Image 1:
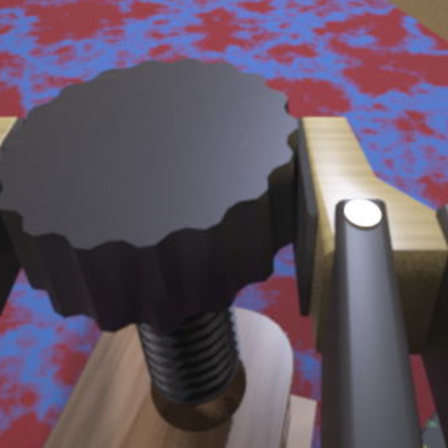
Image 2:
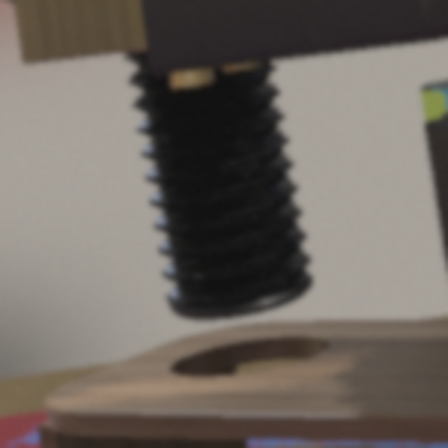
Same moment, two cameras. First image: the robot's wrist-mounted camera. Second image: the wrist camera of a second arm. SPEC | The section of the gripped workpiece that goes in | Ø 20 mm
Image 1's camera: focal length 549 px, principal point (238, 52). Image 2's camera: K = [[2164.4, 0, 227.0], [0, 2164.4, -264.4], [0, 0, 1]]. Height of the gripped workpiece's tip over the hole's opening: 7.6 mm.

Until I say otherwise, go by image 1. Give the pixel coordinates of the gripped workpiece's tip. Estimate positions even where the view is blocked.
(195, 361)

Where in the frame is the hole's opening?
(198, 380)

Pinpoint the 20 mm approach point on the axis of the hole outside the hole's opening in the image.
(195, 321)

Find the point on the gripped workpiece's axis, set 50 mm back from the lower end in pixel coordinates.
(158, 182)

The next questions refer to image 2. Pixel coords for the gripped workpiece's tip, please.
(242, 298)

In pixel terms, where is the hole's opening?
(249, 356)

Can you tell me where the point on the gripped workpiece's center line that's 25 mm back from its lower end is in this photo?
(208, 110)

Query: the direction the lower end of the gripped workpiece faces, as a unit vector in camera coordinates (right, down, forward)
[0.18, 0.98, 0.00]

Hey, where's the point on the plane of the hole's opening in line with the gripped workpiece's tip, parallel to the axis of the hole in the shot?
(251, 356)

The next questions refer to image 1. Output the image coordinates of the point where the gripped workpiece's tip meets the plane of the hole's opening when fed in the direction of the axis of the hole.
(196, 382)

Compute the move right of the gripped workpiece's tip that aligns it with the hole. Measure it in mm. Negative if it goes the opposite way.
0.5

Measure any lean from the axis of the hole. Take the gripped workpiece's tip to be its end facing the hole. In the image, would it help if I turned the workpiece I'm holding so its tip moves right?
No

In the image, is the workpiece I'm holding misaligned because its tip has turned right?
Yes

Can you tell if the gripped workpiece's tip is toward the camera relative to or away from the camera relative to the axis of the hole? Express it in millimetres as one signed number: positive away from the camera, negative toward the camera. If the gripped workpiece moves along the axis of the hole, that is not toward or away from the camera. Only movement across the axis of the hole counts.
-0.4

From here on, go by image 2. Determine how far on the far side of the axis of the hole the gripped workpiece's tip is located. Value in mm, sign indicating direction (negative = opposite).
-0.6
